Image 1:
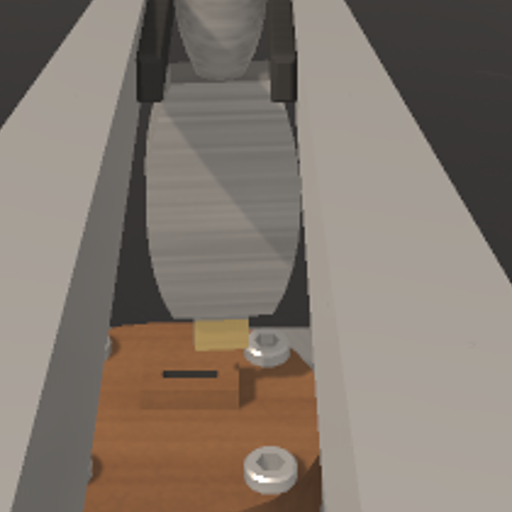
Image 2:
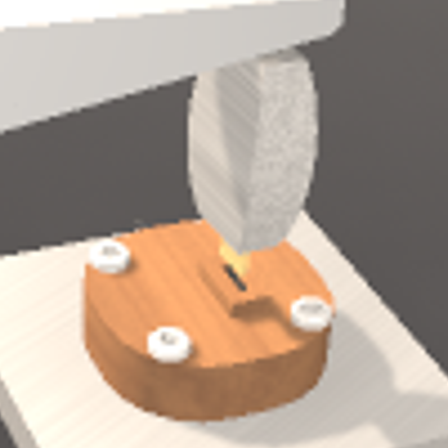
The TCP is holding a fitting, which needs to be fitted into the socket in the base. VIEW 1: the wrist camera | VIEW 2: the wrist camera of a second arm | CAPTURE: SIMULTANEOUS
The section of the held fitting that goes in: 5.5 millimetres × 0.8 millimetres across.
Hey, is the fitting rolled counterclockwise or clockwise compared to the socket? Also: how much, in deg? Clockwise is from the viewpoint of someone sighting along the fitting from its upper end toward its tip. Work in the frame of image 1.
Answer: 4.6° counterclockwise

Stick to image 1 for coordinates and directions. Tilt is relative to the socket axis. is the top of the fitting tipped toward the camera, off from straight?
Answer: no

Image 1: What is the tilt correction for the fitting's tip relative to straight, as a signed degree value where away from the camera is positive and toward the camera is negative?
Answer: +2.6°

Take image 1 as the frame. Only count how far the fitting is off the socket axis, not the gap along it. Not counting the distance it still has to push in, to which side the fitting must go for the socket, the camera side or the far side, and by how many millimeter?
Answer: To the far side, 2 mm.

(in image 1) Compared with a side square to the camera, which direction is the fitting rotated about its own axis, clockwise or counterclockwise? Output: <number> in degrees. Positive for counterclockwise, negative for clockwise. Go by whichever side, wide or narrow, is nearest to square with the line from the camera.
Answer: +3.6
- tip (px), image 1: [221, 347]
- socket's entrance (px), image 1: [190, 374]
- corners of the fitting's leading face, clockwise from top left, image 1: [194, 346], [248, 344], [248, 348], [194, 351]
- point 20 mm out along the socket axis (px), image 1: [188, 202]
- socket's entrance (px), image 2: [234, 277]
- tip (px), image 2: [232, 264]
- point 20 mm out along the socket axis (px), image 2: [247, 141]
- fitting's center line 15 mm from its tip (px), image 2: [247, 159]
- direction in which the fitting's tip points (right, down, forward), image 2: [-0.11, 0.78, 0.62]
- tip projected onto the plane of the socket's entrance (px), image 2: [230, 295]
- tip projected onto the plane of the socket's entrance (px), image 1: [221, 387]
